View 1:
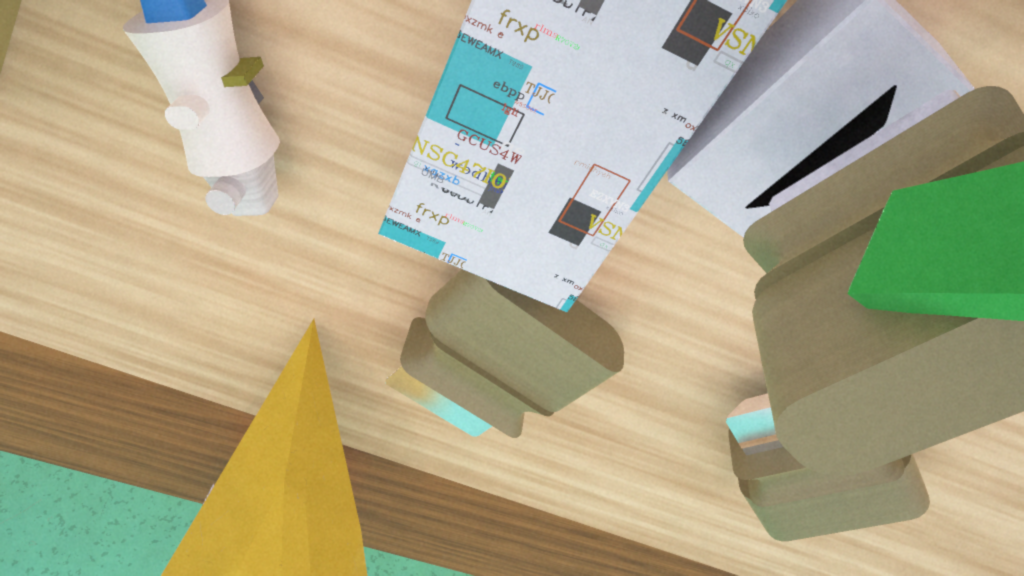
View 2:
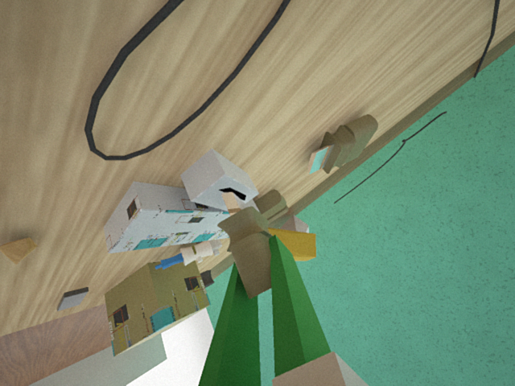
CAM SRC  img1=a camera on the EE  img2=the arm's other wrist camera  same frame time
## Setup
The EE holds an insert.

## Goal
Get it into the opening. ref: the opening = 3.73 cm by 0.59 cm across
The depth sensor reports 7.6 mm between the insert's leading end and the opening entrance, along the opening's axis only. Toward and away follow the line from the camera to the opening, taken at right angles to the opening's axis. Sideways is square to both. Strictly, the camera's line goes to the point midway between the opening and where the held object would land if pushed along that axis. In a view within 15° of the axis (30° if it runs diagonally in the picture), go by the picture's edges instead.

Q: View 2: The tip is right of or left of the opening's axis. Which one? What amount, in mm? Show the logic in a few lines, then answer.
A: Tip at (235, 200), opening at (235, 193)
Gap along the axis ≈ 7.6 mm
Pushed straight in, it lands at (231, 191)
Its miss has a component of 2.8 px left
Scale that way ≈ 1.37 px/mm
Offset = 2.8 / 1.37 = 2.0 mm
Final answer: left, 2.0 mm

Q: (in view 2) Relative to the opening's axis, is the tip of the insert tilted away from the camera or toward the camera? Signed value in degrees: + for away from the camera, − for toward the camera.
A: 1

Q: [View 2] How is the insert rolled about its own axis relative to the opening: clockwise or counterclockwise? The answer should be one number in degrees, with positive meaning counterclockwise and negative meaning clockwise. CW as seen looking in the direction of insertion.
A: -10

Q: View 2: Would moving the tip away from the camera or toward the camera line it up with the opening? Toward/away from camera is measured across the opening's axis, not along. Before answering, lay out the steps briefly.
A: View 2: tip at (235, 200), opening at (235, 193)
View 1: tip at (861, 156), opening at (823, 158)
Let g be the gap along the axis, d the offset away from view 2's camera, and s the offset to the right in view 2
s ≈ -2.1 mm
In view 2 it looks 3.8 mm out along the axis: 0.89 g + 0.46 d = 3.8
In view 1 it looks 6.2 mm across the axis (right is positive): -1.0 d + 0.04 s = 6.2
Solving: g = 7.5 mm, d = -6.3 mm
Final answer: away

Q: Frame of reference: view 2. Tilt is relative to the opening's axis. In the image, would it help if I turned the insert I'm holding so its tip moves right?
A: No
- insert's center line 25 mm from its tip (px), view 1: (897, 227)
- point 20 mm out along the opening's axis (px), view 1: (845, 214)
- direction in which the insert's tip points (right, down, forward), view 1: [0.13, -0.61, 0.78]
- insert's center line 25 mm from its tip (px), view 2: (250, 231)
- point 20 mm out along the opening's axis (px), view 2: (247, 216)
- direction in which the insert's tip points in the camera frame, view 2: [-0.41, -0.81, 0.41]
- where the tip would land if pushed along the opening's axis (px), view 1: (852, 137)

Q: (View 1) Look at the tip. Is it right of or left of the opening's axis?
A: right

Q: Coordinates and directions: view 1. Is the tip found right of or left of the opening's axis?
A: right
